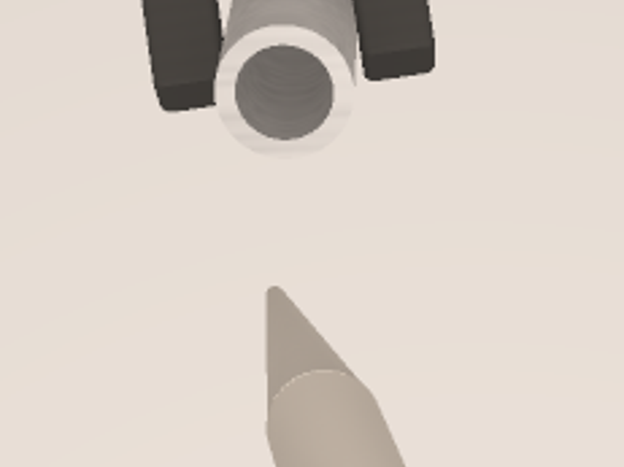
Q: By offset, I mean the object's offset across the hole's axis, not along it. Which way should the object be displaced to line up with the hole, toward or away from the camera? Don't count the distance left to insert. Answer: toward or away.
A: toward
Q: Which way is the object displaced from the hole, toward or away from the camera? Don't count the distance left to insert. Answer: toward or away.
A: away
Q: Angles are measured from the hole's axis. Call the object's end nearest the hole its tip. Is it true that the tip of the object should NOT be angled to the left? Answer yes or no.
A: yes
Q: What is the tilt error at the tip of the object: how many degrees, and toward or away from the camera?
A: 7° away from the camera
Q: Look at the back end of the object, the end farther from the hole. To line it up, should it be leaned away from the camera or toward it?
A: Away
